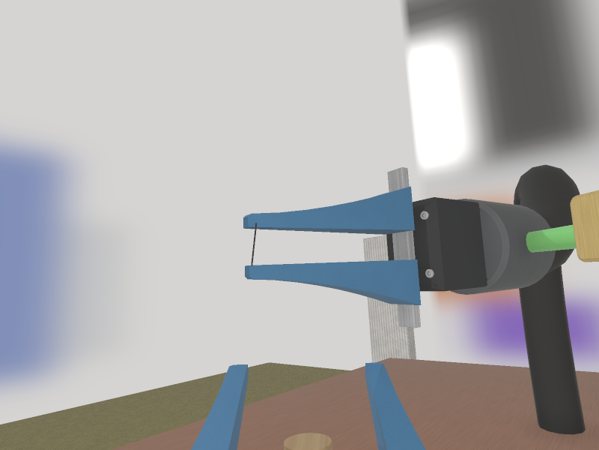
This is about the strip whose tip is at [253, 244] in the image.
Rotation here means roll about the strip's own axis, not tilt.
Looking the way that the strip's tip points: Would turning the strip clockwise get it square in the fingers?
Yes
